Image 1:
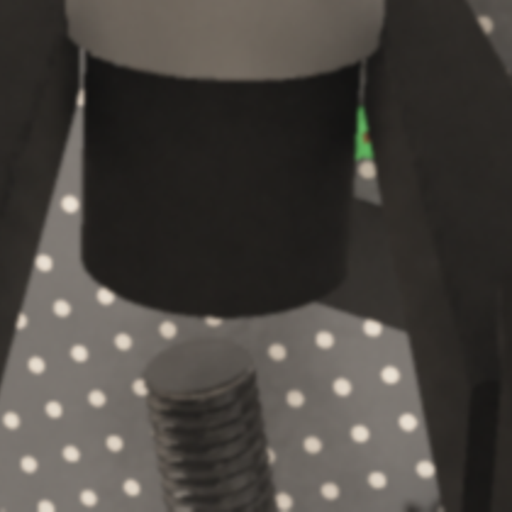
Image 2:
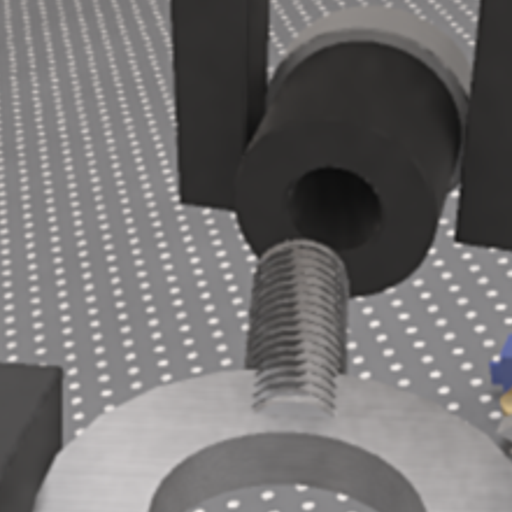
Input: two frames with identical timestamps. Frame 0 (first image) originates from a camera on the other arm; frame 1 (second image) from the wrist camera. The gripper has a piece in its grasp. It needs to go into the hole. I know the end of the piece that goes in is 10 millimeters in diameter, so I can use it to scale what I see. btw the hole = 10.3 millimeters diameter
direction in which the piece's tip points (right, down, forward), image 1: [-0.15, -0.96, -0.23]
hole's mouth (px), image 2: (333, 211)
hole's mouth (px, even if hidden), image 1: (215, 259)
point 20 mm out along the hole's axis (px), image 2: (293, 311)
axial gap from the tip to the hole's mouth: 10.7 mm
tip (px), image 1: (197, 364)
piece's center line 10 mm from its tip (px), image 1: (214, 467)
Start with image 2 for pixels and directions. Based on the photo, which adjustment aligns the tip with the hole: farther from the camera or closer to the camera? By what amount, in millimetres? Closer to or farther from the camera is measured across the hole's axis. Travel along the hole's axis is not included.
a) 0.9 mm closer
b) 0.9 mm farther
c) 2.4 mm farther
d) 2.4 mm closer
d
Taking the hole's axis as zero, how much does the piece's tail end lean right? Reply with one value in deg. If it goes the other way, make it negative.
+10
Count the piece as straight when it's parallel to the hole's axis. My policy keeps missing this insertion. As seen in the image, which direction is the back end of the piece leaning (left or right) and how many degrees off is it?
Right, 10 degrees
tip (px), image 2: (300, 278)
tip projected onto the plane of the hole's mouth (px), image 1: (201, 248)
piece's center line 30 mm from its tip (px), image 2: (291, 464)
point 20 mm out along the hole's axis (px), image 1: (207, 475)
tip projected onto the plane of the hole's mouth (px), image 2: (321, 227)
